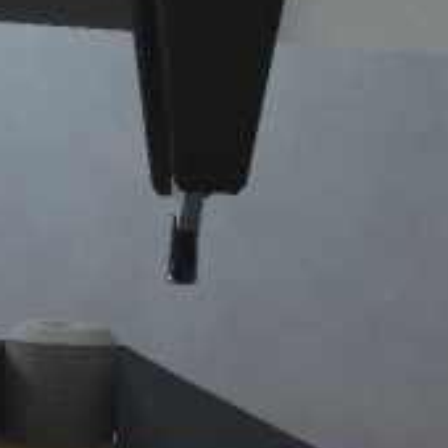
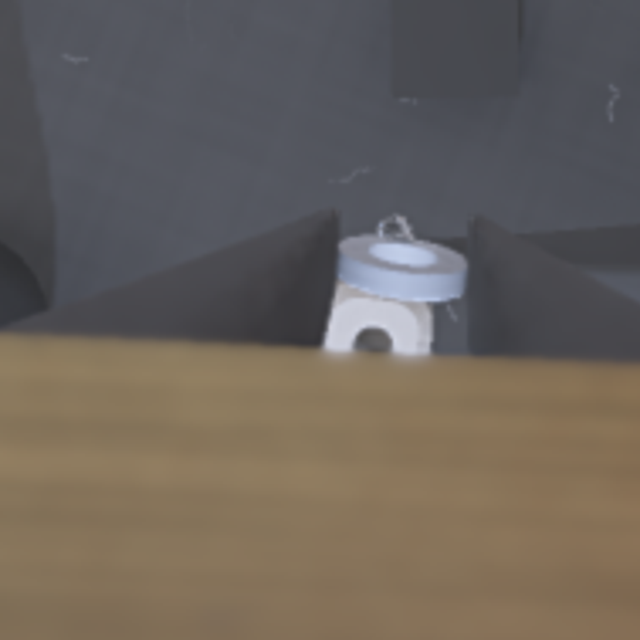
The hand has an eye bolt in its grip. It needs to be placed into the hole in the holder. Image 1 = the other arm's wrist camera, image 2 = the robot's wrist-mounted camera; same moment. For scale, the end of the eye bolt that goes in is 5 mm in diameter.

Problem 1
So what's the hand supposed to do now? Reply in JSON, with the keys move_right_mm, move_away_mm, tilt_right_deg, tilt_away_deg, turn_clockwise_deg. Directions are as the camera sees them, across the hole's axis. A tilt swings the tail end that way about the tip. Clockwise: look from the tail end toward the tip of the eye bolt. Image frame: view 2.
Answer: {"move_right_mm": -0.9, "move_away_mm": 17.8, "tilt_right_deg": -5, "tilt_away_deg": 1, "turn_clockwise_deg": 0}
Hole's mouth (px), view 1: (61, 323)
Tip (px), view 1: (181, 282)
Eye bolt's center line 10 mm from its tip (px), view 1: (185, 215)
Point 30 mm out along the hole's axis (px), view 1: (71, 126)
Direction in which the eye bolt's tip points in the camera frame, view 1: [-0.06, 1.00, -0.03]
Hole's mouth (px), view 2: (372, 347)
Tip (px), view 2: (395, 233)
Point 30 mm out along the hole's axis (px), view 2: (358, 445)
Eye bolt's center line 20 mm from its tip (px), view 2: (403, 278)
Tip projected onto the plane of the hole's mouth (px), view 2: (396, 220)
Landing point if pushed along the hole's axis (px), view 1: (179, 330)
